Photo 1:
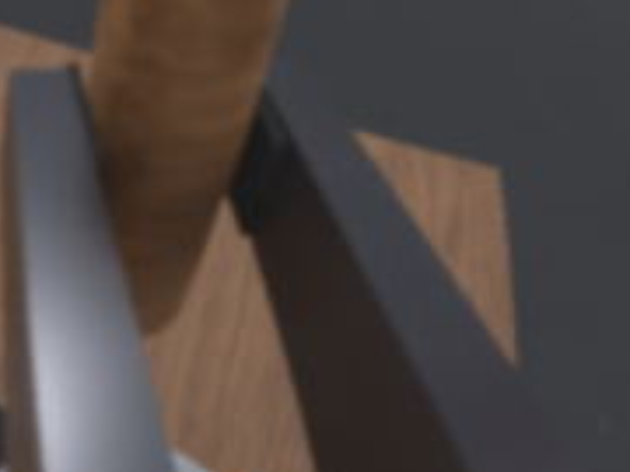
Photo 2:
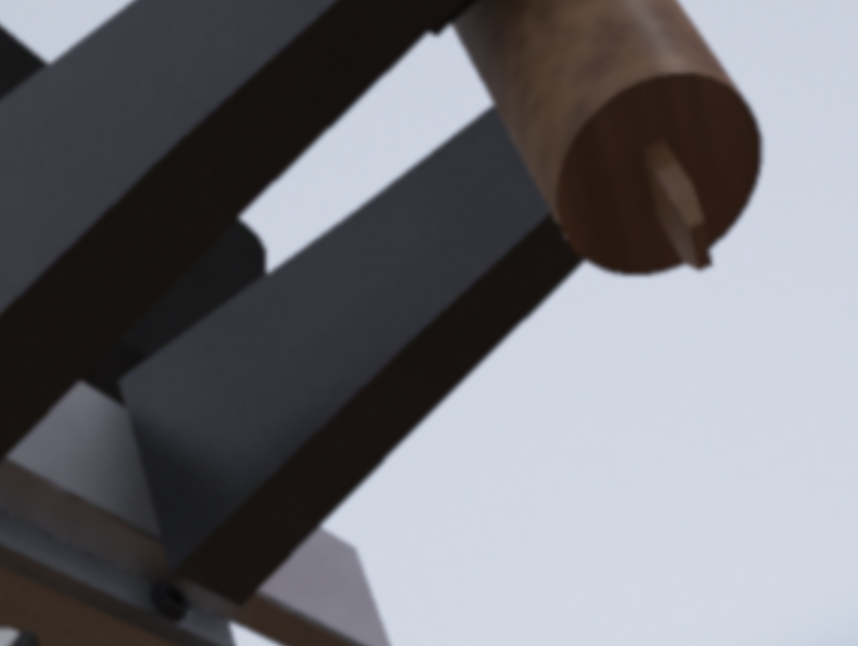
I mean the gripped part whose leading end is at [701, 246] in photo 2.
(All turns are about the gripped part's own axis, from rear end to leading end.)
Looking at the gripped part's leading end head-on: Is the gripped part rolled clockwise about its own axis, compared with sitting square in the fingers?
yes
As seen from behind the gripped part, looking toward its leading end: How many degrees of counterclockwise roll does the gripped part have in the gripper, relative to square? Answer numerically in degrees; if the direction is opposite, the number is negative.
20
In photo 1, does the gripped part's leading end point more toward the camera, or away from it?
away
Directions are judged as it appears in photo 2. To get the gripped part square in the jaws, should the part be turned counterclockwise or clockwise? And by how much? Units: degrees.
counterclockwise, 20°
